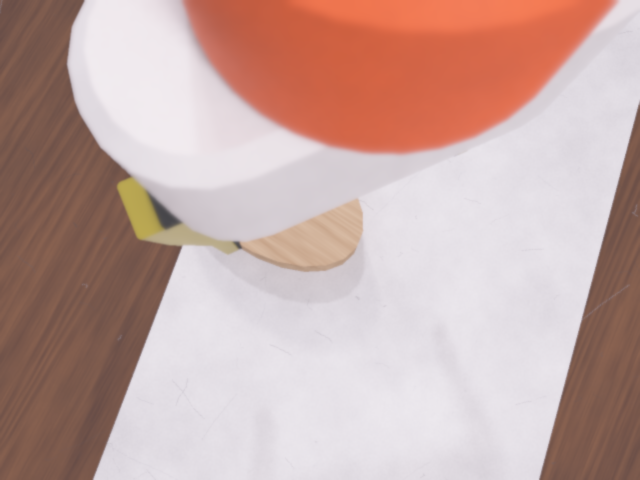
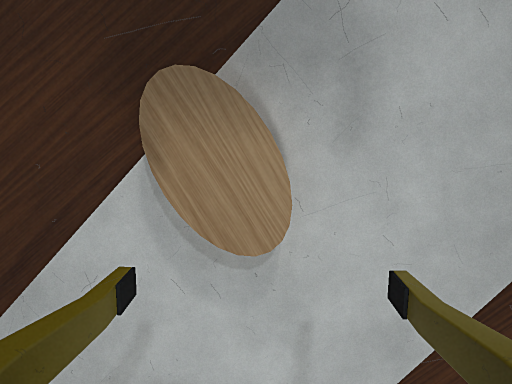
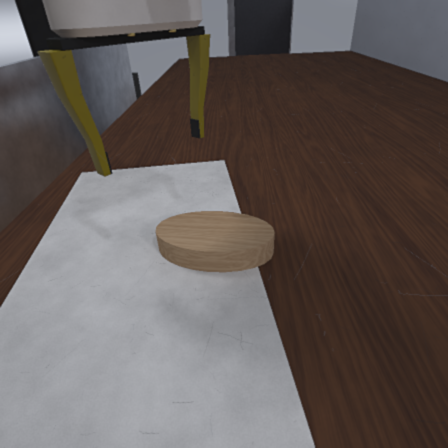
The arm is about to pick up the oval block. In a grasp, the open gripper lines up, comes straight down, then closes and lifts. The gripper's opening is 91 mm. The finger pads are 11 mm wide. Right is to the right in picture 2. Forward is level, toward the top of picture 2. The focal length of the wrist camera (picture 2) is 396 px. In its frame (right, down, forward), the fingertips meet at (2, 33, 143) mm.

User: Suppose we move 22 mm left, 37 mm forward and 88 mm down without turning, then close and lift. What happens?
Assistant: It's held firmly, and lifts cleanly.

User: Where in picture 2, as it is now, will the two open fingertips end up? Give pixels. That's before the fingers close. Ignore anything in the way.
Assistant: (143, 157) and (304, 159)

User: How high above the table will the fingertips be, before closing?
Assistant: 11 mm

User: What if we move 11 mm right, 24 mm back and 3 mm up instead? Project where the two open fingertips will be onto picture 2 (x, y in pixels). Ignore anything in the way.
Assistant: (166, 344) and (416, 348)

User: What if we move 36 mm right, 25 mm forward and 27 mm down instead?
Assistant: (240, 199) and (458, 202)

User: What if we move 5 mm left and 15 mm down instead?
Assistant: (136, 266) and (365, 269)

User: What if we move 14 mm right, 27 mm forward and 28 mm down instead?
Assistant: (188, 193) and (405, 195)

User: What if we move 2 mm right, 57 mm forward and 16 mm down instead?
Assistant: (148, 120) and (389, 122)

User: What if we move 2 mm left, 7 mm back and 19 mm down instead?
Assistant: (146, 278) and (366, 281)

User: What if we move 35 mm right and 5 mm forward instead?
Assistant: (232, 266) and (488, 270)
